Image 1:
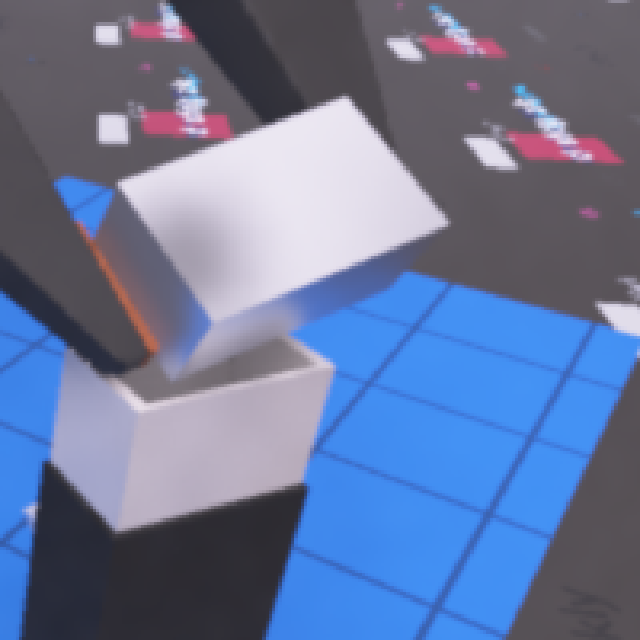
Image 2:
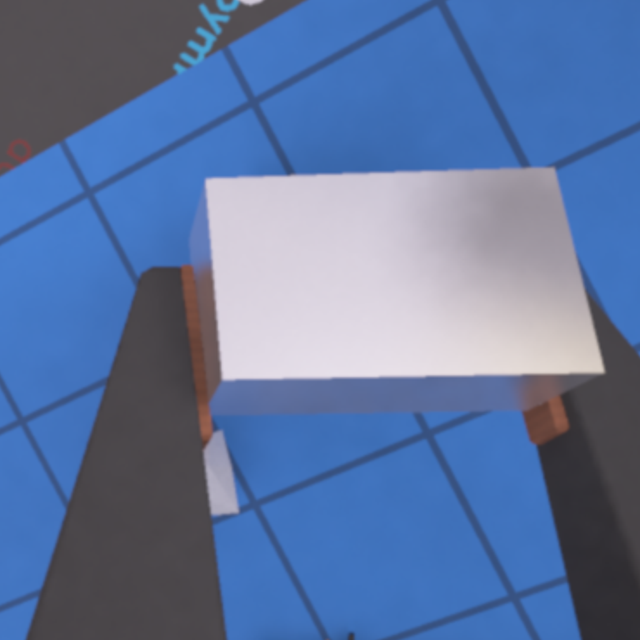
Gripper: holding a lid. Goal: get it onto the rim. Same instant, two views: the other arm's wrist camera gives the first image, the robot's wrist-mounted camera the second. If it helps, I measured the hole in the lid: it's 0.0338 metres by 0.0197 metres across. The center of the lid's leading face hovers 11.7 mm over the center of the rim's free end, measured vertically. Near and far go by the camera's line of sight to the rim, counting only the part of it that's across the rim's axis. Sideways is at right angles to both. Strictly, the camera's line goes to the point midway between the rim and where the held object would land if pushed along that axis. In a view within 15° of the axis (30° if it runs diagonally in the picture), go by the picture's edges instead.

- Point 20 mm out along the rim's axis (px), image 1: (224, 228)
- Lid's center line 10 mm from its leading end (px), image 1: (264, 231)
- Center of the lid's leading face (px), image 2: (349, 321)
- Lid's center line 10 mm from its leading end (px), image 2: (374, 291)
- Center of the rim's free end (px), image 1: (198, 355)
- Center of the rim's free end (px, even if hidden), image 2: (382, 293)
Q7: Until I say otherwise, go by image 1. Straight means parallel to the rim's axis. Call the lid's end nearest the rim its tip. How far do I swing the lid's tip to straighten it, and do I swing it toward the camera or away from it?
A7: 29°, toward the camera
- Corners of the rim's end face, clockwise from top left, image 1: (65, 345), (250, 307), (335, 366), (138, 411)
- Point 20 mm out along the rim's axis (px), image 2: (411, 321)
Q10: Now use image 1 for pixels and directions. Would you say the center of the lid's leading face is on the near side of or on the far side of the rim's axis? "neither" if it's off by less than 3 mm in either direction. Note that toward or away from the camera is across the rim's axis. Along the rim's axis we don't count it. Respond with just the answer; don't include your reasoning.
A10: Far side
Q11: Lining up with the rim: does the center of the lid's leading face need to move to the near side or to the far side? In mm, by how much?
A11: 4.9 mm to the near side
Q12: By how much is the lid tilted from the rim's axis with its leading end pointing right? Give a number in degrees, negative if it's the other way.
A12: -13
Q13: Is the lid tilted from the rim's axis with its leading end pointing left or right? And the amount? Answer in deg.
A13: 13 deg left
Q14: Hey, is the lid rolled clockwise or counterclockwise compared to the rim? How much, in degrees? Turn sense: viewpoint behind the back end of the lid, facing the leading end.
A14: 5 deg counterclockwise
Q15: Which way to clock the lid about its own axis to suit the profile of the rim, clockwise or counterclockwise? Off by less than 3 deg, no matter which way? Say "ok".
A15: Clockwise
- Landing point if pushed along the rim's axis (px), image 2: (338, 305)
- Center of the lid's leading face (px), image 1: (237, 272)
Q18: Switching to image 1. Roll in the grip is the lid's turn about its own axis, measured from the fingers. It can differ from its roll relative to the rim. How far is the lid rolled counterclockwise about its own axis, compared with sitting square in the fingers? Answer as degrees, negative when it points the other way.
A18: -1
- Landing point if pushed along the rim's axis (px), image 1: (221, 343)
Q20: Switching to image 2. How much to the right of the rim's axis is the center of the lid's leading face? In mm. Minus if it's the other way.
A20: -5.4
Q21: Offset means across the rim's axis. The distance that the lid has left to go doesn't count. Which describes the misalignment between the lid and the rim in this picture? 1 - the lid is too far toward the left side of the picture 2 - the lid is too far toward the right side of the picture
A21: 1
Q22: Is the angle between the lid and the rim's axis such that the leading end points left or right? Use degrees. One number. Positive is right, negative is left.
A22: -8
